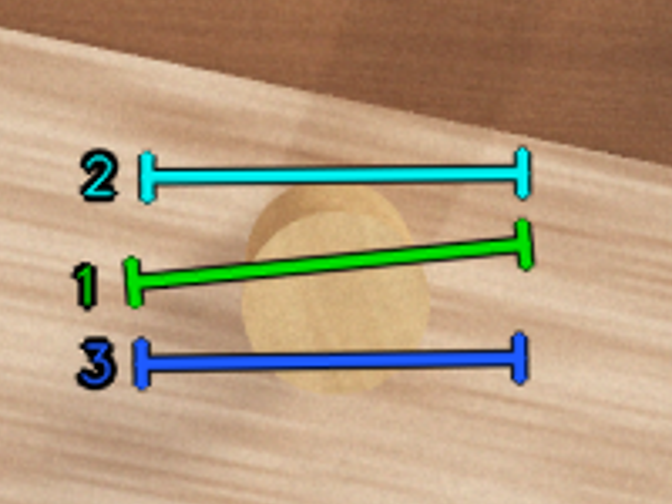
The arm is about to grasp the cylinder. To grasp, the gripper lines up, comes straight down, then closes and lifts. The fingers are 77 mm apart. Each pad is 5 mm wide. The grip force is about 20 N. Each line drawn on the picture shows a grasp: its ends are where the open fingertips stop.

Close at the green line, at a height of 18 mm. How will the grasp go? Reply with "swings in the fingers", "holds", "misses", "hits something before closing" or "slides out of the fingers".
holds
